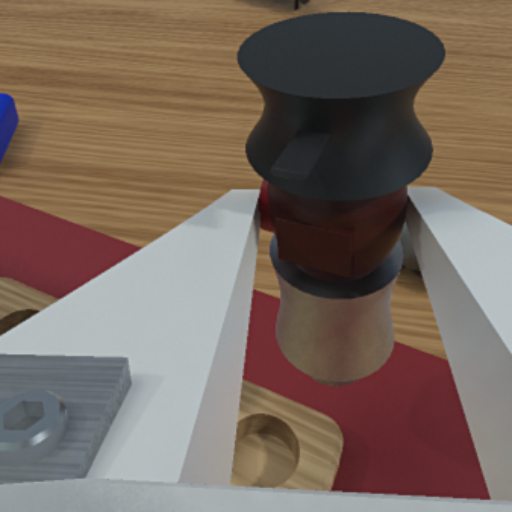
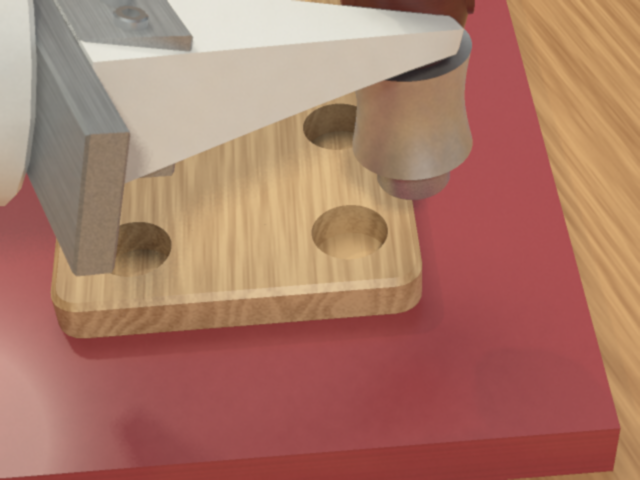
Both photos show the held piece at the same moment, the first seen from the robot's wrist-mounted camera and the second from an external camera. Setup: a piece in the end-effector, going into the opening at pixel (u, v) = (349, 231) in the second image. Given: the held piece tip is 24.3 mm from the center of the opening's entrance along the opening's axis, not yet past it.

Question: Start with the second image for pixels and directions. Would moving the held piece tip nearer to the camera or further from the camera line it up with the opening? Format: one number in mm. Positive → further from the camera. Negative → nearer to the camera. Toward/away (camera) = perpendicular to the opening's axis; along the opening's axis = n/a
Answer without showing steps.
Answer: +9.2
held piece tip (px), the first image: (333, 356)
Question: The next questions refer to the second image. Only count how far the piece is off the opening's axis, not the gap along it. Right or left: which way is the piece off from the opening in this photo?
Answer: It's off to the right.
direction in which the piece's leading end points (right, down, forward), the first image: [0.09, 0.83, 0.56]
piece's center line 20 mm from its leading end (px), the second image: (410, 98)
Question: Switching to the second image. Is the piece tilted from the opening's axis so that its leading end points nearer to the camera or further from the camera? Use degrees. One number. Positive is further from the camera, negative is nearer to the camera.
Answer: -5
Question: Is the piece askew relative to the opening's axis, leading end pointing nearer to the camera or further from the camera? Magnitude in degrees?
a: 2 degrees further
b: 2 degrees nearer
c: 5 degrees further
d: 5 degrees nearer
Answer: d
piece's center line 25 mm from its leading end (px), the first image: (334, 274)
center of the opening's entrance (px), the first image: (262, 449)
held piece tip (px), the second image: (413, 178)
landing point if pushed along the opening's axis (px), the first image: (323, 417)
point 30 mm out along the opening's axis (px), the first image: (267, 371)
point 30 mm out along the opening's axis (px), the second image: (344, 129)
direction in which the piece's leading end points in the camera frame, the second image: [0.08, 0.76, 0.64]
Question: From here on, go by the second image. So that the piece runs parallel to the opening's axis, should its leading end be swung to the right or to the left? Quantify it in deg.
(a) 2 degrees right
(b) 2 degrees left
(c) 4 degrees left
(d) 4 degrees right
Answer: b
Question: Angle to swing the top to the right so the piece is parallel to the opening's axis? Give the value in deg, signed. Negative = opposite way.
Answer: +2
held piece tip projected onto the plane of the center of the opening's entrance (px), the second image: (413, 259)
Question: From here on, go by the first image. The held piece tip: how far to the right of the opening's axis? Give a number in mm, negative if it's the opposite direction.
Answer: +13.2
